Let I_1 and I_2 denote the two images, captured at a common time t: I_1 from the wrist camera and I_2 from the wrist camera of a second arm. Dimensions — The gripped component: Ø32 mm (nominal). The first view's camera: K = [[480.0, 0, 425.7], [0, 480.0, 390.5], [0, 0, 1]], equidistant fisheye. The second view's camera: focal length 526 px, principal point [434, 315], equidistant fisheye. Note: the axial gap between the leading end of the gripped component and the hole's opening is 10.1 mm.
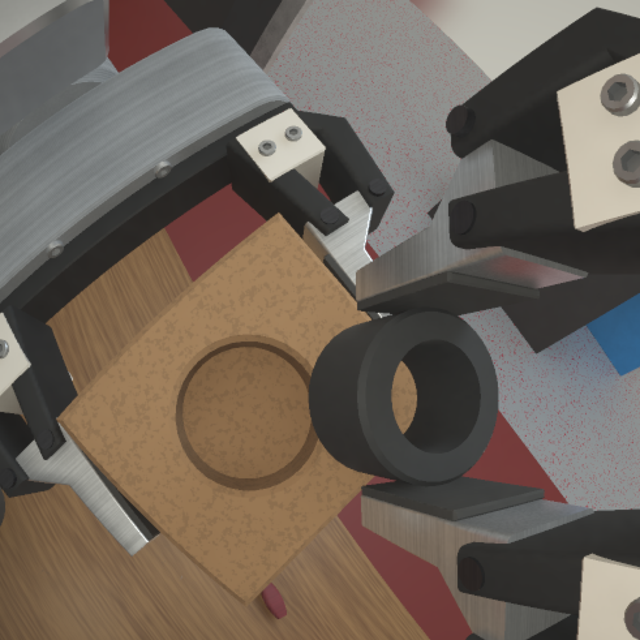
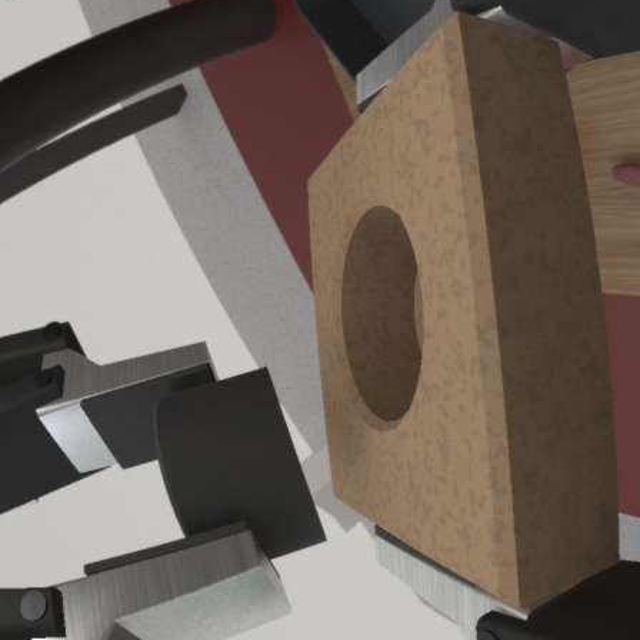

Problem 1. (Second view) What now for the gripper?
Swing the gripped component's back end 11° up in the image and 10° closer to the camera, pivoting on its leading end. Move the gripped component 21.4 mm up in the image and 16.3 mm closer to the camera. Then guide it straight in.
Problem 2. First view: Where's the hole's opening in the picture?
[249, 416]
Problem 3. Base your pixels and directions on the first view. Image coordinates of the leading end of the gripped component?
[378, 397]
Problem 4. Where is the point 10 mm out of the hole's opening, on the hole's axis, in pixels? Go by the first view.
[250, 419]
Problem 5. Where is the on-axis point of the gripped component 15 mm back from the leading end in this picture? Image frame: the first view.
[421, 396]
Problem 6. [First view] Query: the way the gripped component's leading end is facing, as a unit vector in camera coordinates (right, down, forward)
[-0.61, 0.02, 0.79]
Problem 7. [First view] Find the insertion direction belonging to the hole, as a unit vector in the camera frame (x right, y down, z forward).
[-0.39, 0.00, 0.92]
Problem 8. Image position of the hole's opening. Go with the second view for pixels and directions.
[368, 314]
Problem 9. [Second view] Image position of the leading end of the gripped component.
[294, 454]
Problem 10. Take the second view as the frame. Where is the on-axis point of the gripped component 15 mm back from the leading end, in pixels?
[213, 479]
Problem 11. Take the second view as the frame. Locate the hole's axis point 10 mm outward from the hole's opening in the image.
[304, 317]
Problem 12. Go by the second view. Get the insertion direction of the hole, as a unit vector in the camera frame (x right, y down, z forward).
[0.87, -0.05, 0.48]
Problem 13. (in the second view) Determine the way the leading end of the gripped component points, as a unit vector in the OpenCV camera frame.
[0.90, -0.27, 0.35]
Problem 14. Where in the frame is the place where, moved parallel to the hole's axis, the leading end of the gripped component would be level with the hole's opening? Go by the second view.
[349, 446]
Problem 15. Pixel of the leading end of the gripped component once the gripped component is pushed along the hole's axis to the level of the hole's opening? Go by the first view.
[365, 397]
